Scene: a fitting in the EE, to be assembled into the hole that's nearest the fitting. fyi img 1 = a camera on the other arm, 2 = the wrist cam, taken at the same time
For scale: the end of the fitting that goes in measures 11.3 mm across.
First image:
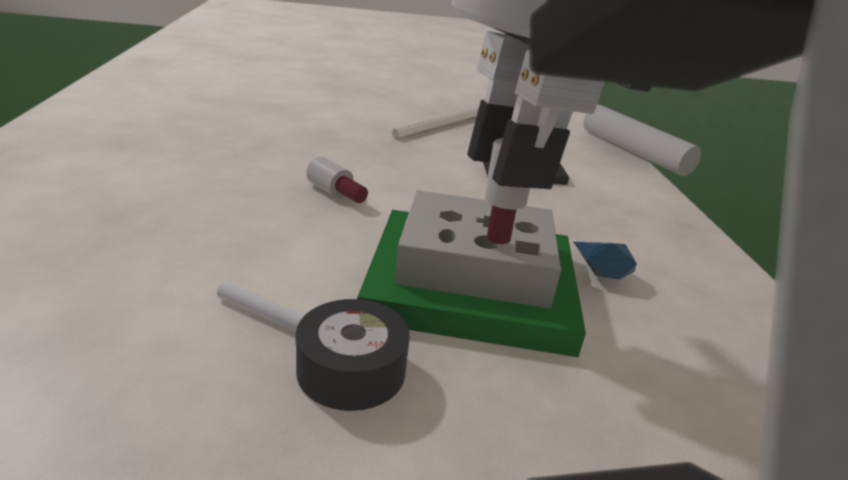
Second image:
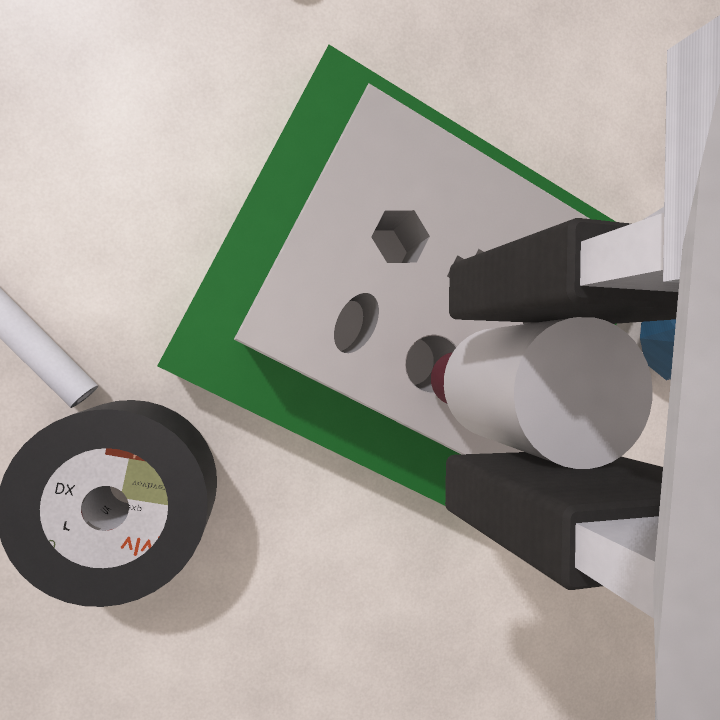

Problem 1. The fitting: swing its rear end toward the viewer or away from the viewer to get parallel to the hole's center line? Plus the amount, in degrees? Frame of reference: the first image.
1.7° toward

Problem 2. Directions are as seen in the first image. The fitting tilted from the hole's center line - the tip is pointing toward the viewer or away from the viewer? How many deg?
1.7° toward

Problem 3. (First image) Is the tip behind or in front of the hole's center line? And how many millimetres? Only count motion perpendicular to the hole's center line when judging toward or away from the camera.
1 mm in front

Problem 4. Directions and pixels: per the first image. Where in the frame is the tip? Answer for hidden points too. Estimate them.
[498, 238]

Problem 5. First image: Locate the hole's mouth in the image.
[487, 241]

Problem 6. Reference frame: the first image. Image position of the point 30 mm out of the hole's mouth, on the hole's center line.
[497, 183]

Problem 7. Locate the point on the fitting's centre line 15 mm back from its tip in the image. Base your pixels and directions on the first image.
[503, 209]

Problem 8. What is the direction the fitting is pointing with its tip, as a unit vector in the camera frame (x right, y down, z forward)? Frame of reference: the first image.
[-0.10, 0.88, 0.47]

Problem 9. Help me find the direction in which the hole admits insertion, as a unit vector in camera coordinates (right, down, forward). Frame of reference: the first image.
[-0.10, 0.86, 0.49]

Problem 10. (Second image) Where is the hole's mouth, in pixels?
[433, 364]

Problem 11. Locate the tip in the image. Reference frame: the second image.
[455, 378]

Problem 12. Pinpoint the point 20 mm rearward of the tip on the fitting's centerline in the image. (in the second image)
[496, 383]

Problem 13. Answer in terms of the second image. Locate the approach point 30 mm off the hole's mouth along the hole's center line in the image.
[491, 371]

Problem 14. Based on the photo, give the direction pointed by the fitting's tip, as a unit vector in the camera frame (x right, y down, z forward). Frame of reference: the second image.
[-0.17, 0.01, 0.99]

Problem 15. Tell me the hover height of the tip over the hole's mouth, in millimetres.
3

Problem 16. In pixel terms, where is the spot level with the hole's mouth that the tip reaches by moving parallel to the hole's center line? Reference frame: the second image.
[450, 377]

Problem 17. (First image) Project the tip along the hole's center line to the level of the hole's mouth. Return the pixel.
[497, 244]
